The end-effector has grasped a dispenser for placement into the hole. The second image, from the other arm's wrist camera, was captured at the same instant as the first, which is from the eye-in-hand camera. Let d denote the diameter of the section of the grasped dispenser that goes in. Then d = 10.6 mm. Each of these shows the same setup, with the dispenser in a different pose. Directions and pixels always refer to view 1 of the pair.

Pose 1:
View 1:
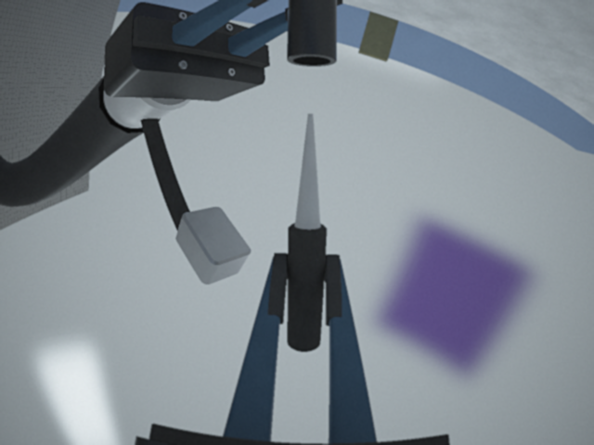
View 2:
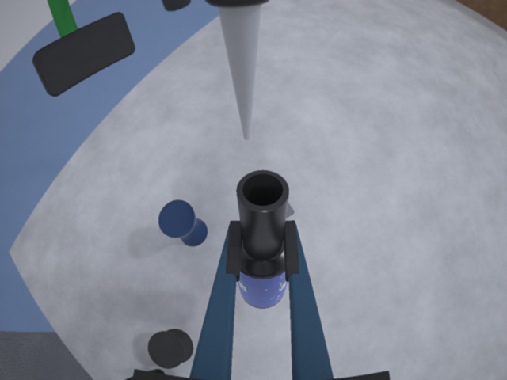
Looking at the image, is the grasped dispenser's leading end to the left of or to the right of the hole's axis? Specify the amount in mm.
Left, 0.1 mm
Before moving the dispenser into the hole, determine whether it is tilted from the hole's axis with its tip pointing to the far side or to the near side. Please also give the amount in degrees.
0.0°
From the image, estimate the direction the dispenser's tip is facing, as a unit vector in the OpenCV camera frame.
[0.02, -0.97, -0.25]

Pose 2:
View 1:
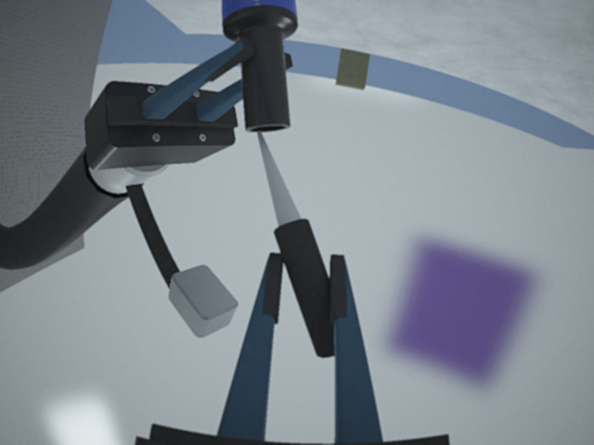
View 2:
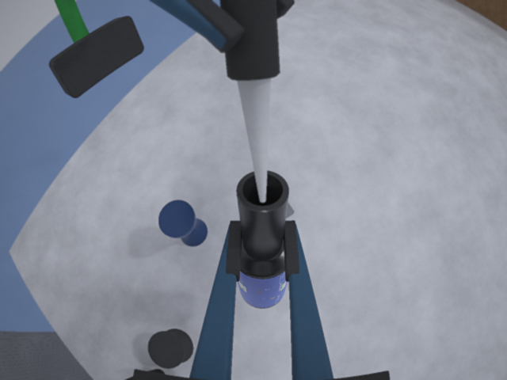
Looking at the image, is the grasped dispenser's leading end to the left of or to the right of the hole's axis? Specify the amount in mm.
Left, 4.2 mm
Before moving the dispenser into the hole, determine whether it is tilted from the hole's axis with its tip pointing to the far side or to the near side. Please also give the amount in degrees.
Far side, 16.7°
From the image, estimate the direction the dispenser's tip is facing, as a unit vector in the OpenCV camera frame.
[-0.33, -0.94, 0.13]

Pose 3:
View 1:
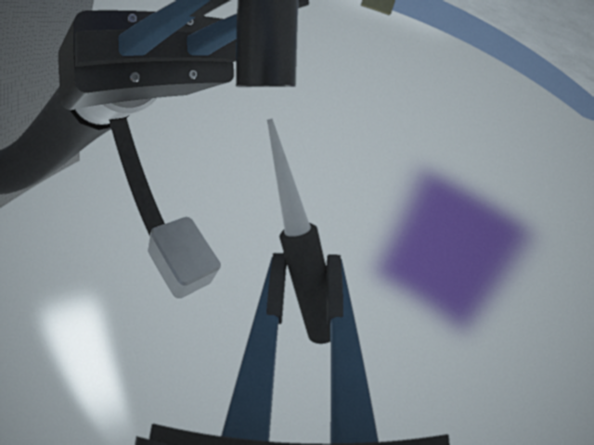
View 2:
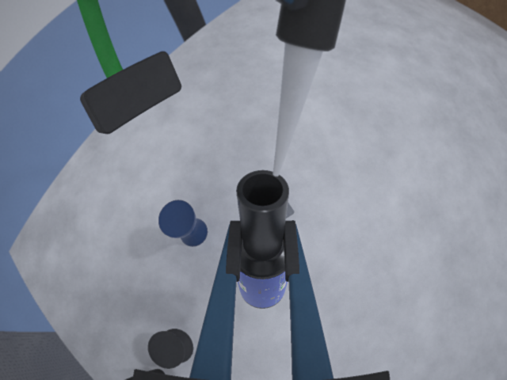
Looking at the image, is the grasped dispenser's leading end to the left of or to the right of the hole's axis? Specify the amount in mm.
Right, 1.5 mm
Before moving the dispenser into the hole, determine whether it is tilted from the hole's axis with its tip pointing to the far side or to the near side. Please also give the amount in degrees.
Far side, 1.7°
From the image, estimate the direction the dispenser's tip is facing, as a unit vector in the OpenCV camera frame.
[-0.23, -0.90, -0.38]

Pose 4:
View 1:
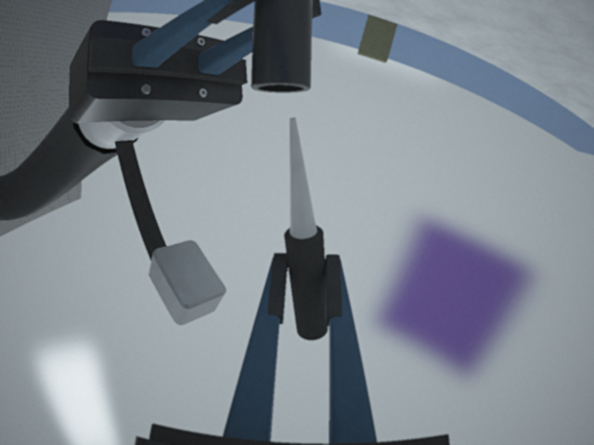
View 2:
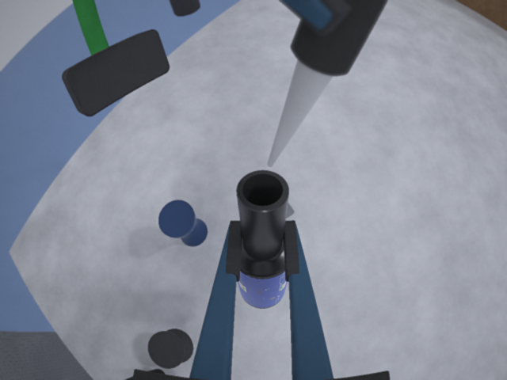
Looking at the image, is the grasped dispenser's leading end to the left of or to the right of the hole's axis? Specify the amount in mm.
Right, 4.2 mm
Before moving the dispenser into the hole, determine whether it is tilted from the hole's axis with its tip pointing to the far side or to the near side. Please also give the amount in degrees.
Near side, 14.4°
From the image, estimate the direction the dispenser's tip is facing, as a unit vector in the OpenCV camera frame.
[-0.09, -0.87, -0.48]

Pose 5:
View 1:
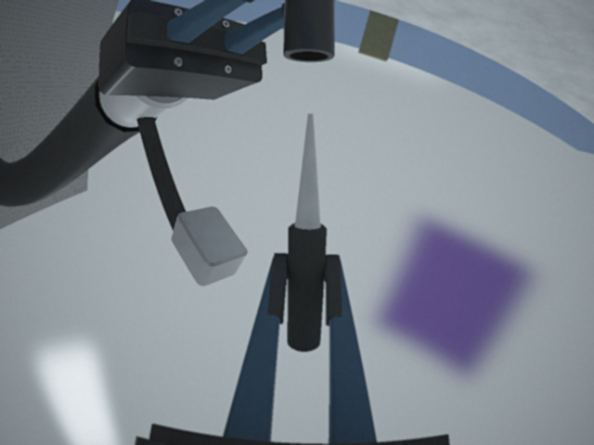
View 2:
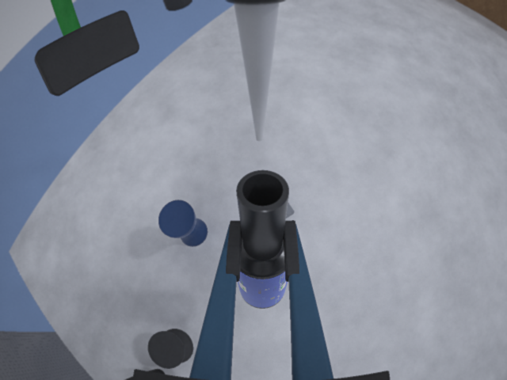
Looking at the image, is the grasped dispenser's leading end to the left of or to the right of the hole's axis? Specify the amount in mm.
Right, 1.0 mm
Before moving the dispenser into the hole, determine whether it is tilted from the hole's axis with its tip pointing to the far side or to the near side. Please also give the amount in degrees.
0.0°
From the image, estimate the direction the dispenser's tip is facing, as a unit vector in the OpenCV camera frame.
[0.02, -0.97, -0.25]

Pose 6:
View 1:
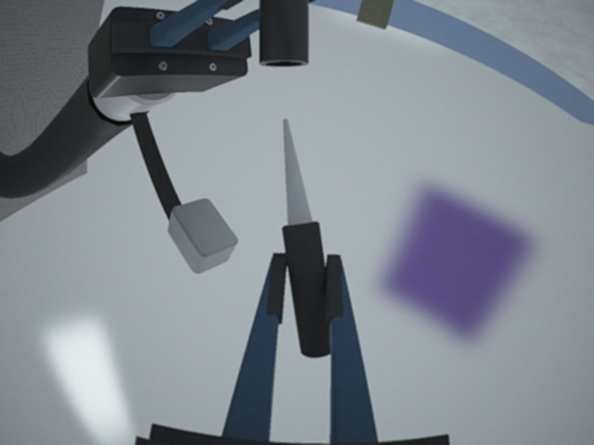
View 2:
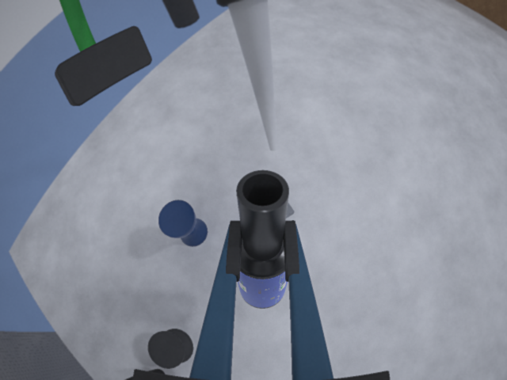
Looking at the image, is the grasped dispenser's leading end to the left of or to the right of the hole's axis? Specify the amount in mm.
Right, 0.4 mm
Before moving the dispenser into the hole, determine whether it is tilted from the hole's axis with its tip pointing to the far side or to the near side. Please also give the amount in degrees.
Far side, 18.8°
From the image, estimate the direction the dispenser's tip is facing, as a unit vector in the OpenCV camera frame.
[-0.14, -0.99, -0.03]
